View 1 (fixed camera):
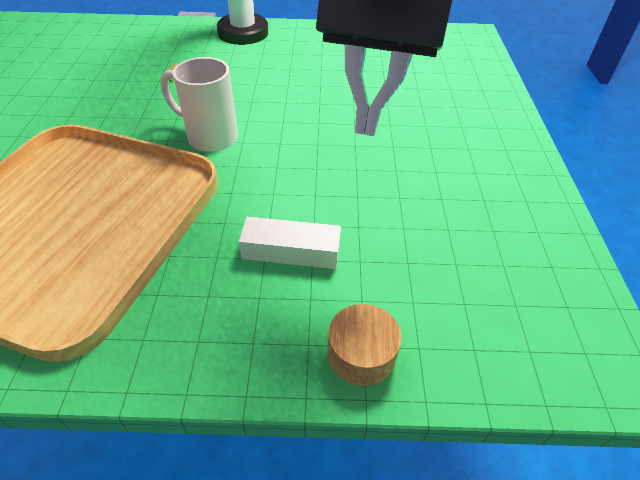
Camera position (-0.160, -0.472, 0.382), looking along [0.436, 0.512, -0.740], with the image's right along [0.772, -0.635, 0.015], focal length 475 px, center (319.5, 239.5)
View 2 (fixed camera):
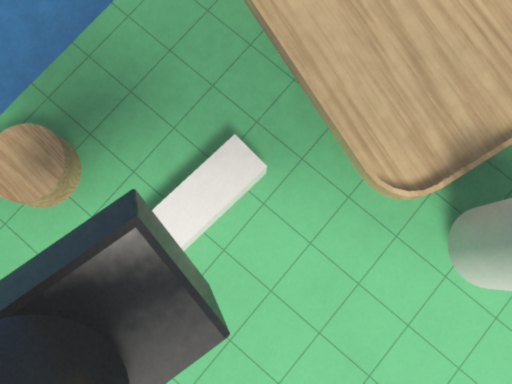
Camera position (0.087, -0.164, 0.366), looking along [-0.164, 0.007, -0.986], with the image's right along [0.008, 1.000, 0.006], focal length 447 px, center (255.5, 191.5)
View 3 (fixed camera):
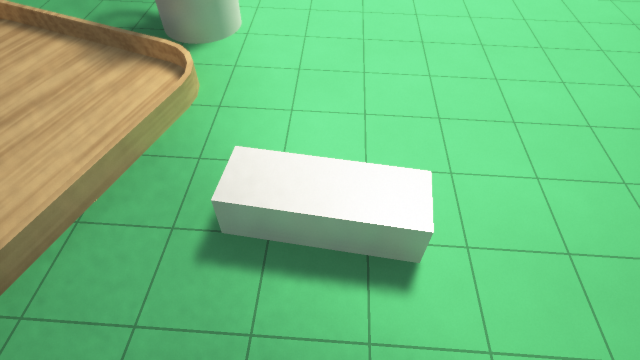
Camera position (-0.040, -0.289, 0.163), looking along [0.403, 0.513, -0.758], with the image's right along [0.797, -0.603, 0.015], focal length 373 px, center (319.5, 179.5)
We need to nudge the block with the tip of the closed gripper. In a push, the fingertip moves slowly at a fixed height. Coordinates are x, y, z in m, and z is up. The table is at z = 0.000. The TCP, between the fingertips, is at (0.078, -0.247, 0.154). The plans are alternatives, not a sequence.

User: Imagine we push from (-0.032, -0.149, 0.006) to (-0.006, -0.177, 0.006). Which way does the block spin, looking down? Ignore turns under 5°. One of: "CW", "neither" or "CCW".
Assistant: neither

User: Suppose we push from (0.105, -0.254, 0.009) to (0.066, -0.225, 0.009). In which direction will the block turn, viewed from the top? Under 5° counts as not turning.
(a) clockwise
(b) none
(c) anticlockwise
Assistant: b

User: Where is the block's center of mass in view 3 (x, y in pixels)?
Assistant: (324, 202)
